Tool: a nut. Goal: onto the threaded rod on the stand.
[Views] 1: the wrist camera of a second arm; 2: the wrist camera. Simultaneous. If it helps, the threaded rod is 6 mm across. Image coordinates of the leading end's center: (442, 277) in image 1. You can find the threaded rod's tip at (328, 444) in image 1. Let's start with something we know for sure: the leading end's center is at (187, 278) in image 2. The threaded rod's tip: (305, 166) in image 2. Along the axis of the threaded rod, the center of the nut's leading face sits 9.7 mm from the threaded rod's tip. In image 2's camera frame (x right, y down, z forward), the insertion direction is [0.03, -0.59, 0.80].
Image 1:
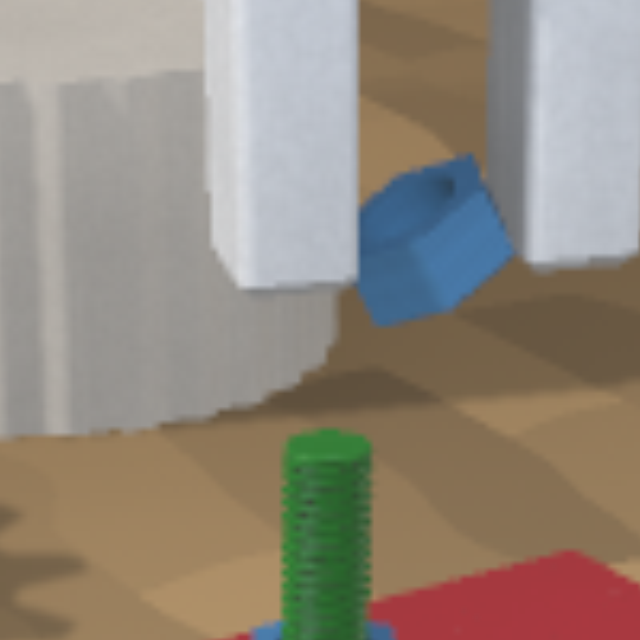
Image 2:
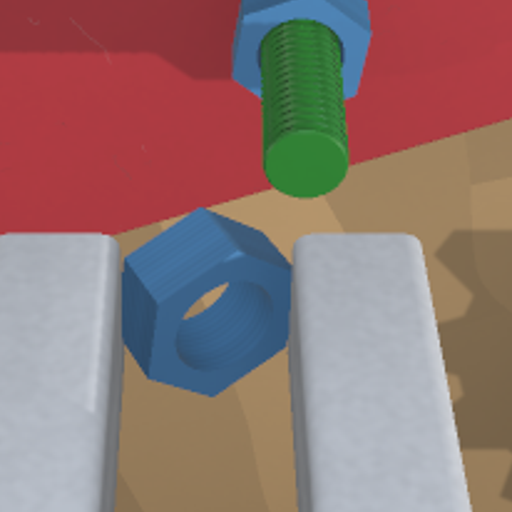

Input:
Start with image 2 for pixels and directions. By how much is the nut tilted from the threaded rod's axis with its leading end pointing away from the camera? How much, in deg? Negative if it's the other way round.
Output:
1

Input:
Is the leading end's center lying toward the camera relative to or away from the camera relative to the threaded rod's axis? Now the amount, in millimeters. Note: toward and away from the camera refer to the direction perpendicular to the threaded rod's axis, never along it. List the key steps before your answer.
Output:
Image 2: leading end at (187, 278), threaded rod at (305, 166)
Image 1: leading end at (442, 277), threaded rod at (328, 444)
Let g be the gap along the axis, d the offset away from image 2's camera, and s the offset to the right in image 2
s ≈ -7.6 mm
In image 2 it looks 6.6 mm out along the axis: 0.6 g + 0.8 d + 0.05 s = 6.6
In image 1 it looks 10.3 mm out along the axis: 0.94 g + 0.33 d - 0.08 s = 10.3
Solving: g = 9.8 mm, d = 1.3 mm
So: away, 1.3 mm

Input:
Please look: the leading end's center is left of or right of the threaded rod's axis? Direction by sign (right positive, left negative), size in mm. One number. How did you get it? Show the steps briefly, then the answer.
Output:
Leading end at (187, 278), threaded rod at (305, 166)
Gap along the axis ≈ 9.7 mm
Pushed straight on, it lands at (193, 183)
Its miss has a component of 112.6 px left
Scale that way ≈ 14.74 px/mm
Offset = 112.6 / 14.74 = 7.6 mm
So: -7.6

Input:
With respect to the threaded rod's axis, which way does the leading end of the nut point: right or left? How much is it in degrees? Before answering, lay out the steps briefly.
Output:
Leading end at (187, 278)
10 mm back along its center line: (264, 377)
If it were straight, that would be at (180, 394)
The difference has a component of 83.0 px right
At about 17.43 px/mm, that's 83.0 / 17.43 = 4.8 mm
Its back end leans asin(4.8 / 10) = 29° that way, so its leading end points left
So: left, 29°
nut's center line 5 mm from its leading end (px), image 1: (408, 209)
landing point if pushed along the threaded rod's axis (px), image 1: (436, 427)

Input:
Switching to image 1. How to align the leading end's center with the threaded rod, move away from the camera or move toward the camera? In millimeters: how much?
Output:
toward, 3.4 mm

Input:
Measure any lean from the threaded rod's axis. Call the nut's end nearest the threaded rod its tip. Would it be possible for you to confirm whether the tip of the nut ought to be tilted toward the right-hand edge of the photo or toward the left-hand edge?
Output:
It ought to be tilted toward the left-hand edge.

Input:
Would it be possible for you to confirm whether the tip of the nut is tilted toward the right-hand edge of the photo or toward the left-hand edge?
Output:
It is tilted toward the right-hand edge.
